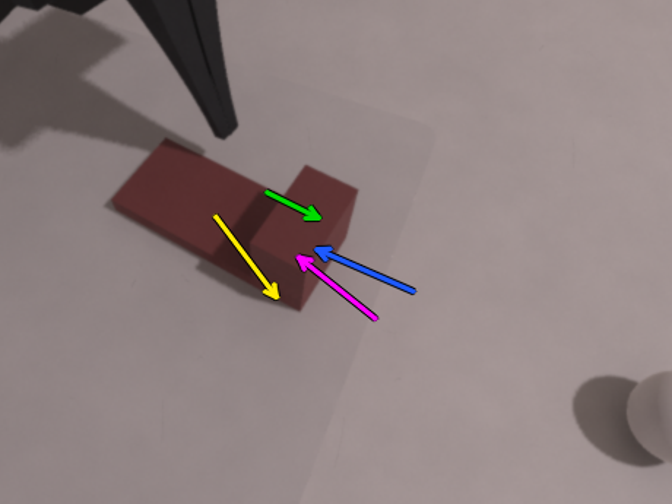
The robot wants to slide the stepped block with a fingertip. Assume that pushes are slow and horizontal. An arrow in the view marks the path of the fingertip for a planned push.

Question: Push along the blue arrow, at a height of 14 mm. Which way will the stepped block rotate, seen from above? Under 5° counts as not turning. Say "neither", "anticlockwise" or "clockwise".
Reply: neither
